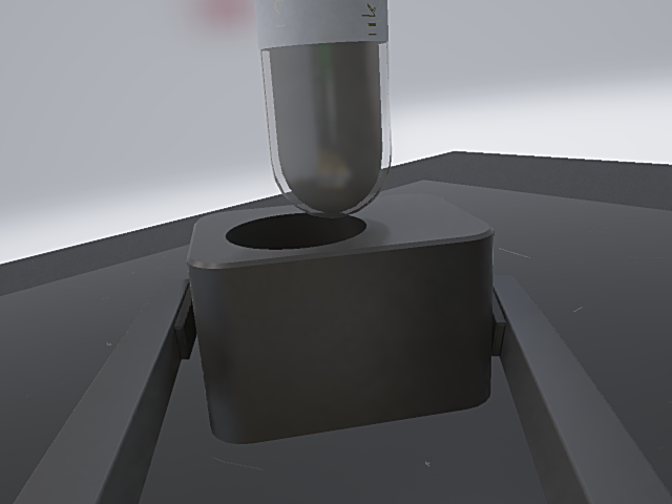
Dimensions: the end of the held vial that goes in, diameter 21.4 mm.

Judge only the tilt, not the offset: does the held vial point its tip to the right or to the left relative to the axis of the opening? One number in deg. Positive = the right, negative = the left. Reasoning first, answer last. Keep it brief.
Tip at [334, 215]
30 mm back along its center line: [323, 38]
If it were straight, that would be at [323, 38]
The difference has a component of 0.0 px to the left
At about 6.07 px/mm, that's 0.0 / 6.07 = 0.0 mm
Its tail end leans asin(0.0 / 30) = 0° that way
So: 0
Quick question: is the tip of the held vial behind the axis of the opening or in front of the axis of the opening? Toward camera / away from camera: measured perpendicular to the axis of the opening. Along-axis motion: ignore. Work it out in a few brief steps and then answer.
Tip at [334, 215], opening at [296, 229]
Gap along the axis ≈ 1.5 mm
Pushed straight in, it lands at [335, 223]
Its miss has a component of 2.6 px away from the viewer
Scale that way ≈ 1.38 px/mm
Offset = 2.6 / 1.38 = 1.9 mm
So: Behind
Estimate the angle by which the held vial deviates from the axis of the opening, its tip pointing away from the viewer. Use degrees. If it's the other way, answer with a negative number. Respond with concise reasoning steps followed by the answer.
If it were straight, the held vial would be seen about 77° from end-on
It's seen about 77° from end-on
Its tail end leans 77 - 77 = 0°
So: 0
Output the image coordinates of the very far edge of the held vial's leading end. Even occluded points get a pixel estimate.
[334, 212]
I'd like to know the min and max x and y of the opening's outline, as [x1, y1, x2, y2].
[226, 212, 366, 249]
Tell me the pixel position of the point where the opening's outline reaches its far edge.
[297, 213]
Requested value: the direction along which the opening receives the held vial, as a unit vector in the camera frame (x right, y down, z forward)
[0.06, 0.95, 0.29]
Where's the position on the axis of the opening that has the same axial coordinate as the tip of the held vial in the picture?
[295, 220]
